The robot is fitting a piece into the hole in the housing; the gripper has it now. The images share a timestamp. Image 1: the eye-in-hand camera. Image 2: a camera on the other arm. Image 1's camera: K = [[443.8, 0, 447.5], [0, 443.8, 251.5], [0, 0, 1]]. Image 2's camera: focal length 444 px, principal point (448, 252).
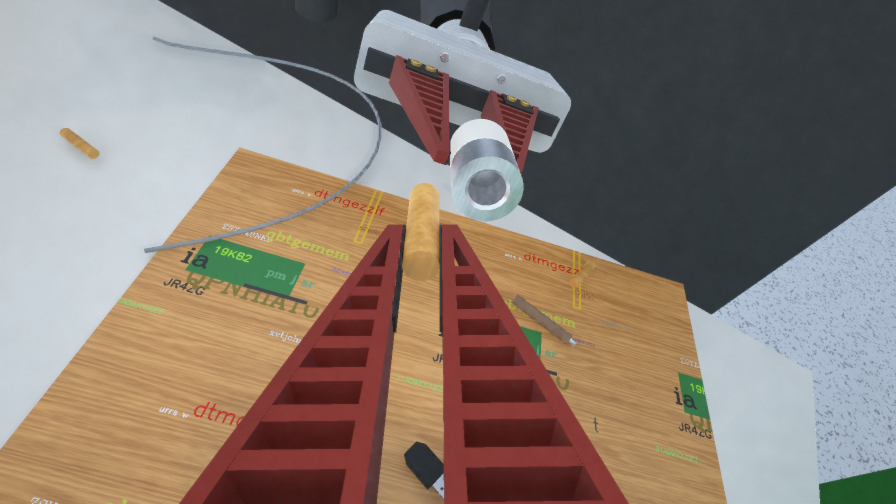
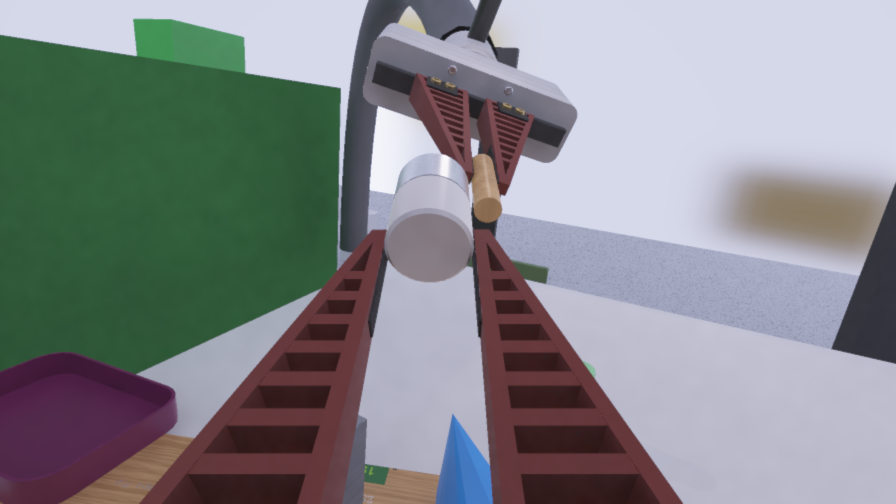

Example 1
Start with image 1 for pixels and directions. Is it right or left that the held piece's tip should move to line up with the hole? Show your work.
Tip at (424, 196), hole at (487, 190)
Gap along the axis ≈ 0.2 mm
Pushed straight in, it lands at (424, 196)
Its miss has a component of 62.9 px left
Scale that way ≈ 3.03 px/mm
Offset = 62.9 / 3.03 = 20.8 mm
Answer: Right
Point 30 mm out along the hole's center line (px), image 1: (497, 240)
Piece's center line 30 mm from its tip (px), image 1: (421, 247)
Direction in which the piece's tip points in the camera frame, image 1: [-0.02, -0.57, 0.82]
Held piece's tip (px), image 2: (488, 210)
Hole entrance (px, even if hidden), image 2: (432, 187)
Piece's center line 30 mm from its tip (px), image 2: (482, 173)
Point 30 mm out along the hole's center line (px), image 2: (435, 153)
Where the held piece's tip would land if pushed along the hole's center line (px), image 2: (488, 210)
